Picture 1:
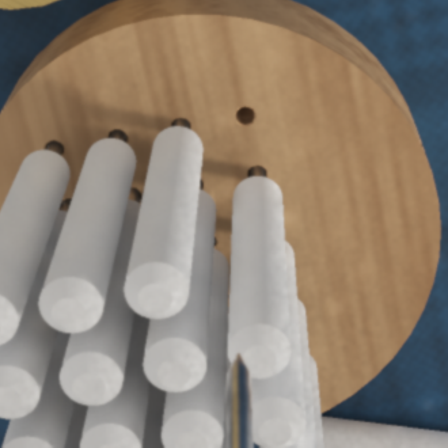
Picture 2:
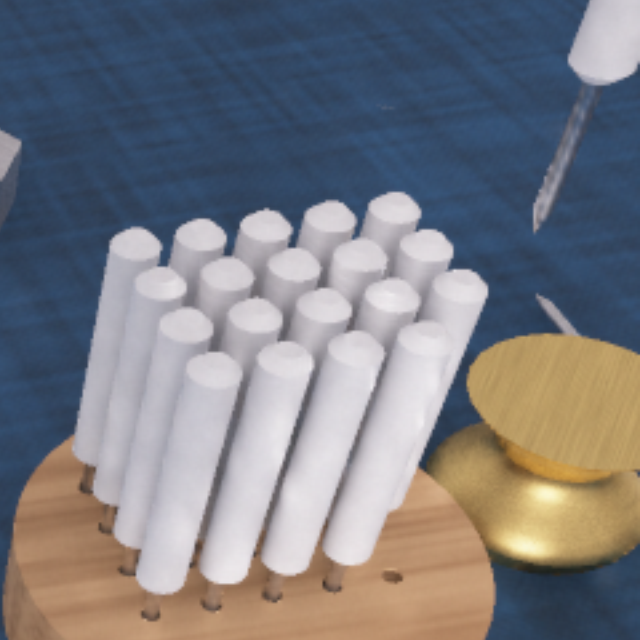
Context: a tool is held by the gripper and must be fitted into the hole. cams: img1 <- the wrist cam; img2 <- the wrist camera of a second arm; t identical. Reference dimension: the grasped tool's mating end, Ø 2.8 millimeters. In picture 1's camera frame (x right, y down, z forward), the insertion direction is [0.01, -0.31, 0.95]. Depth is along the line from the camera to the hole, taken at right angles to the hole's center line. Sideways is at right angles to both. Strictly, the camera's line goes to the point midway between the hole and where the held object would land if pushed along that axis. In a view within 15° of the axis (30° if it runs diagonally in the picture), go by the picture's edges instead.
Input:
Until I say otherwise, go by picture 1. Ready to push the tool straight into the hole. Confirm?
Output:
Yes. It's lined up and straight, so push it straight in.
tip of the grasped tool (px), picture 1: [238, 354]
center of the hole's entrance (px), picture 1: [245, 116]
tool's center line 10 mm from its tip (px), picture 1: [239, 409]
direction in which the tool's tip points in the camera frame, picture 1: [-0.01, -0.34, 0.94]
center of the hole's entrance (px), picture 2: [392, 575]
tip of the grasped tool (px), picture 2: [534, 232]
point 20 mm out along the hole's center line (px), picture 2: [425, 496]
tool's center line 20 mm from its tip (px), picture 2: [582, 110]
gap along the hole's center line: 73 mm
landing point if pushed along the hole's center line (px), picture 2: [390, 574]
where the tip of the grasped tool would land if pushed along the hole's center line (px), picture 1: [242, 117]

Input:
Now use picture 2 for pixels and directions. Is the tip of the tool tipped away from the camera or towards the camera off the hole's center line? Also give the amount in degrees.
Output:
2° away

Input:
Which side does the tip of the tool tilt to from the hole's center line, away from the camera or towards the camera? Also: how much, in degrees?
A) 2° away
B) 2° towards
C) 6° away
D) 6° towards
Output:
A
